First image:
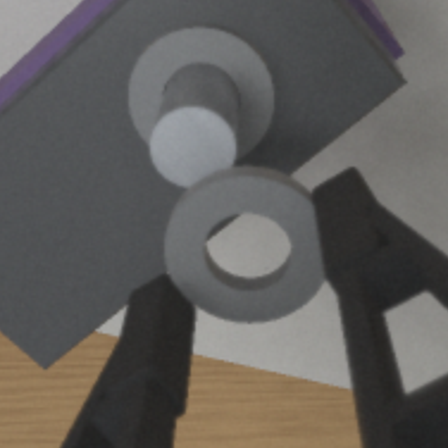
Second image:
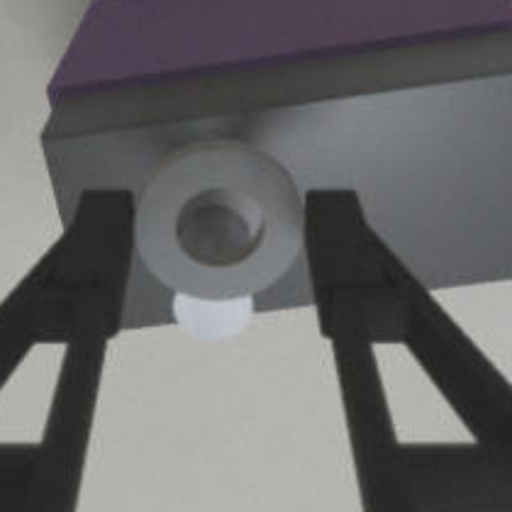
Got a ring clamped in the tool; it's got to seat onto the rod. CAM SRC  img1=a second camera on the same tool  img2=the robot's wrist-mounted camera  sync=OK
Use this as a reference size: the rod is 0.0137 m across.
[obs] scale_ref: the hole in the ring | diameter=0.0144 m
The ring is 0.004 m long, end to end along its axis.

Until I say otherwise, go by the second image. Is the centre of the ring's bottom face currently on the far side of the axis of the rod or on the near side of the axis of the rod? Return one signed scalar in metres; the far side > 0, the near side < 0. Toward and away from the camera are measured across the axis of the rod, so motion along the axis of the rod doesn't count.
-0.0183
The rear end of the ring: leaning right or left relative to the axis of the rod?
right
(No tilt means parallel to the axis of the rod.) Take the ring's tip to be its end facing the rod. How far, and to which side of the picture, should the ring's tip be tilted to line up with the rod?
3° to the right
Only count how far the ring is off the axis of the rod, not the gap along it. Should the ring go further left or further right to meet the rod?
left
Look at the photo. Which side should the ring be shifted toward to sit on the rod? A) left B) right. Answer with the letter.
A
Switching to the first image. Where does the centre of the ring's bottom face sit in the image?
[248, 240]
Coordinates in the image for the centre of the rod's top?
[192, 148]
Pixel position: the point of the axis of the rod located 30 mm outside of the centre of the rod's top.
[178, 229]
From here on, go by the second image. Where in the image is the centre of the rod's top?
[213, 307]
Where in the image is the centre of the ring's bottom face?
[218, 215]
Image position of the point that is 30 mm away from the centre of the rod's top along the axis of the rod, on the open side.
[211, 423]
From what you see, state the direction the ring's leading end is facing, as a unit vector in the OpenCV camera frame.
[-0.05, -0.41, 0.91]
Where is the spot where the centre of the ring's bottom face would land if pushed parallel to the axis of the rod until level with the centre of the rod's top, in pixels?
[218, 213]
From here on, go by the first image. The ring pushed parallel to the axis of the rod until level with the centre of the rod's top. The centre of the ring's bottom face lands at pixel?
[248, 237]
